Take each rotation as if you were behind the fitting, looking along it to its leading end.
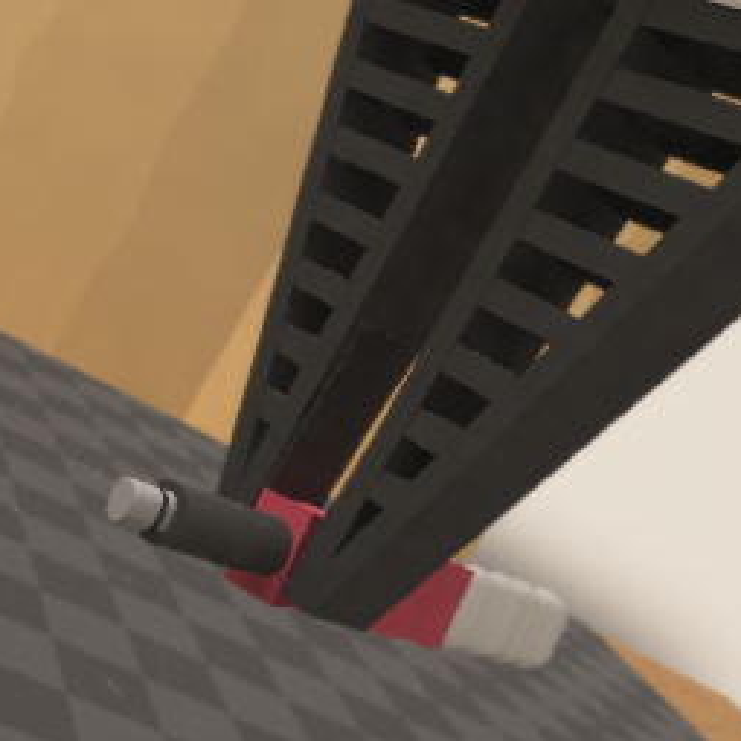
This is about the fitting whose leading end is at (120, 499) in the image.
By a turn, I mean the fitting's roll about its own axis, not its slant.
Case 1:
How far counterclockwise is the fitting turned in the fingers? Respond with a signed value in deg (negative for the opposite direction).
-9
